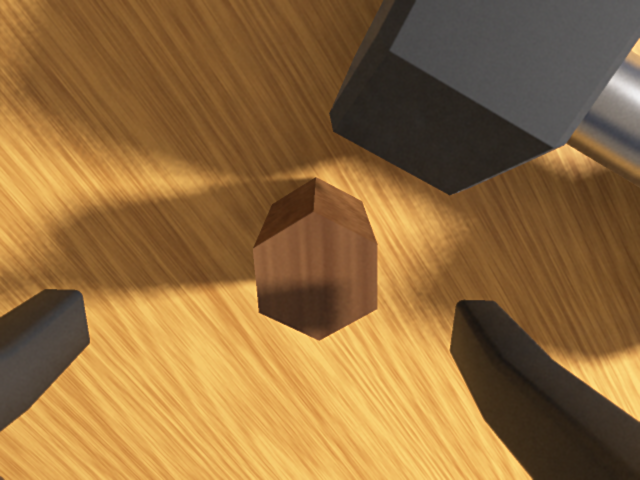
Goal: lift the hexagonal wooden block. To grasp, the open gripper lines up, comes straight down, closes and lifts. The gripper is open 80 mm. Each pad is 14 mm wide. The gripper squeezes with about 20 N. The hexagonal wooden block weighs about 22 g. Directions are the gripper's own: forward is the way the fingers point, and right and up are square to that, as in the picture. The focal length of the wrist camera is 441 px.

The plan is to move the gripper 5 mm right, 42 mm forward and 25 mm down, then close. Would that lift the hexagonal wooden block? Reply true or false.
false
